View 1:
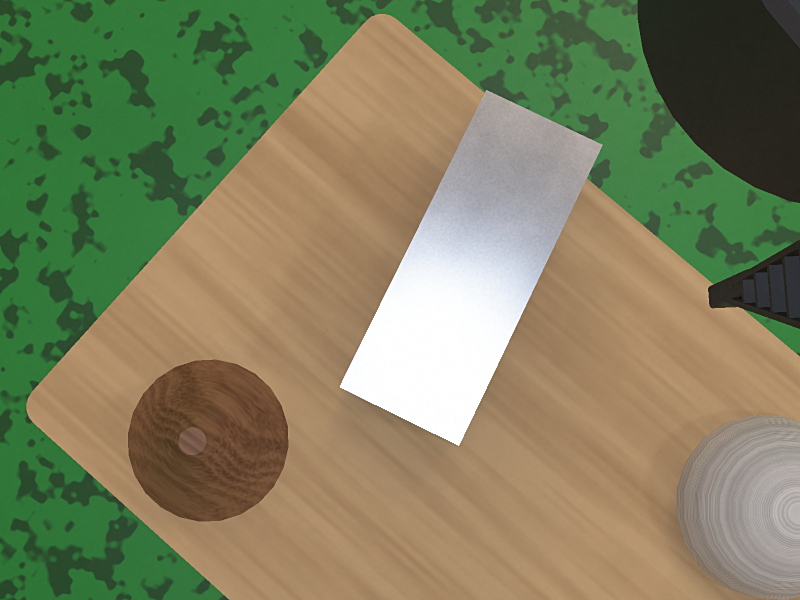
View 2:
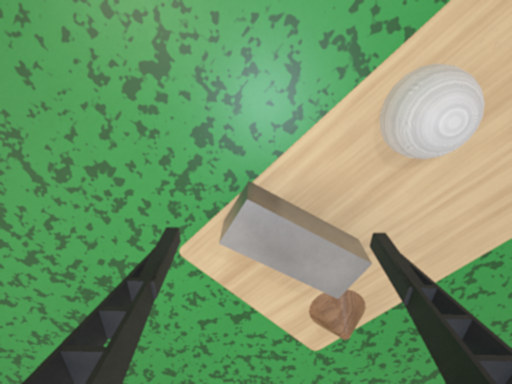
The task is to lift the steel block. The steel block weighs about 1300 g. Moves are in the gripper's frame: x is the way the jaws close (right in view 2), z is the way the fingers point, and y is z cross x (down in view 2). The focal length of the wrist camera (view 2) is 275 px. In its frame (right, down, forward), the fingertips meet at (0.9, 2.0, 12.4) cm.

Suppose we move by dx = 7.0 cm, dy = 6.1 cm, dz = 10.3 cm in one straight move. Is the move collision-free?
No.

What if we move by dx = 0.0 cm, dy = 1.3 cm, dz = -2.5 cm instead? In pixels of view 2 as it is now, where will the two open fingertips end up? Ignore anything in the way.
(167, 299) and (387, 305)

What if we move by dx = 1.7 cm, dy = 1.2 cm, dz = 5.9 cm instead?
(229, 198) and (359, 202)

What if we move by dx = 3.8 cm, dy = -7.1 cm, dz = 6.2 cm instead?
(267, 61) and (426, 65)

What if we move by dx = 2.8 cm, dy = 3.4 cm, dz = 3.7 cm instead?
(244, 246) and (381, 250)

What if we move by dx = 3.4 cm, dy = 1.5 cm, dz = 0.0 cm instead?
(254, 262) and (434, 266)

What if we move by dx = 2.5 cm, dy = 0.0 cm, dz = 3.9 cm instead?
(241, 197) and (389, 201)

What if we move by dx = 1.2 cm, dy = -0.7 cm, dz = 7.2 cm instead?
(224, 164) and (351, 167)
